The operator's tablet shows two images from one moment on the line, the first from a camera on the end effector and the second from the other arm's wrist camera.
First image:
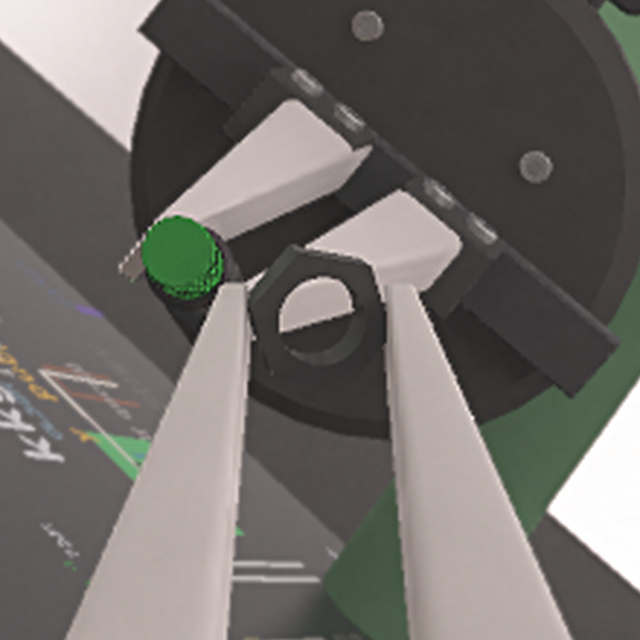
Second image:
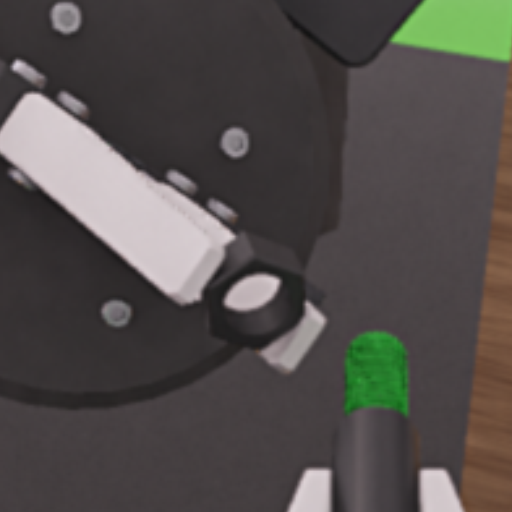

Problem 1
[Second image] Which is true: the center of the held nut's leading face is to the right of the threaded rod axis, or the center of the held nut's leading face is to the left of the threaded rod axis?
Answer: left

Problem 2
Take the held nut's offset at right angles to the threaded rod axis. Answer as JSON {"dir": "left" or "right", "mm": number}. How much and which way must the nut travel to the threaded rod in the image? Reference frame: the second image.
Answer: {"dir": "right", "mm": 12}

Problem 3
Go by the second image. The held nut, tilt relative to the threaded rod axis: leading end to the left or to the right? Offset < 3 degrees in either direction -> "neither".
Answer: right

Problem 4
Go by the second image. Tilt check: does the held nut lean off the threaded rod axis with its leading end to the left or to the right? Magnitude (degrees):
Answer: 16 degrees right

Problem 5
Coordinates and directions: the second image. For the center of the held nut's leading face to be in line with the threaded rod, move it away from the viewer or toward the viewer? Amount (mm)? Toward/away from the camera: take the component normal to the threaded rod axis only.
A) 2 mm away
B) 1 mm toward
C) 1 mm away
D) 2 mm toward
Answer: A

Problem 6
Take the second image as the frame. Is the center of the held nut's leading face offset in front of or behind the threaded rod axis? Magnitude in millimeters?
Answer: 2 mm in front
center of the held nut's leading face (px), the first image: [311, 311]
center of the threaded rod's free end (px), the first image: [177, 251]
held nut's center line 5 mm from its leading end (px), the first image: [322, 321]
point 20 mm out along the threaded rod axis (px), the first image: [153, 221]
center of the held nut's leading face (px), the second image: [257, 305]
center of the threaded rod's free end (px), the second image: [376, 355]
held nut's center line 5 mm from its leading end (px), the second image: [247, 281]
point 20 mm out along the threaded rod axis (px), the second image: [376, 246]
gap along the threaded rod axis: 4 mm
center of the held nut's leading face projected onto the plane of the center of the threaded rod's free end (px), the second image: [255, 329]
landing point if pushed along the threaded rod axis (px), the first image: [311, 315]

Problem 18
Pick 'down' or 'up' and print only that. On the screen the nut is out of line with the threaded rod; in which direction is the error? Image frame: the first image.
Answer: down

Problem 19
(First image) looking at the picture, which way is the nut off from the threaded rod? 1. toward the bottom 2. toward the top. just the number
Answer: 1
